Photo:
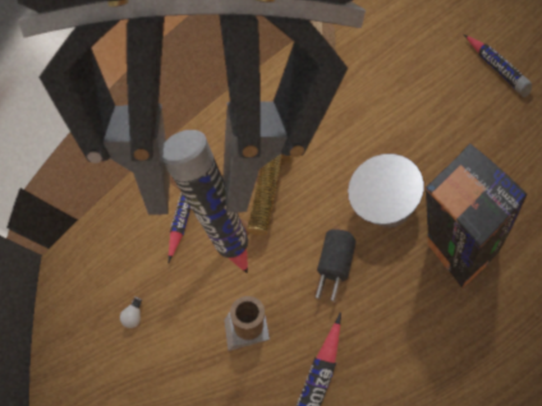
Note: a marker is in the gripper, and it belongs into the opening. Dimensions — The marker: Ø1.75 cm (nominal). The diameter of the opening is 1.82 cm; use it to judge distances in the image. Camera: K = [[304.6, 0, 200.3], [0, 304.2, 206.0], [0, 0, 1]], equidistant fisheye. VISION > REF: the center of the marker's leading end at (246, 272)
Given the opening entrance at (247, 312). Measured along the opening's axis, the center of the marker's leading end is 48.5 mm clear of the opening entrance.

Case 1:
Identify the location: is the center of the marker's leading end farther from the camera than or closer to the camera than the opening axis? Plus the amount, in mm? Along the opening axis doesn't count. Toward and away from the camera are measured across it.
10 mm farther
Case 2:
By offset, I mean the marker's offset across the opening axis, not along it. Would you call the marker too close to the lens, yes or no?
No
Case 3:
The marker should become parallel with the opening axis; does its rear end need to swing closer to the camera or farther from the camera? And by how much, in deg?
0°
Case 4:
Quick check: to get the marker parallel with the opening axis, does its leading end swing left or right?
left
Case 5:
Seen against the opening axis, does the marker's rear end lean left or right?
left
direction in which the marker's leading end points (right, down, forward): [0.33, 0.58, 0.74]
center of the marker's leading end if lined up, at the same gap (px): (244, 287)
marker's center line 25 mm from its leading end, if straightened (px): (244, 252)
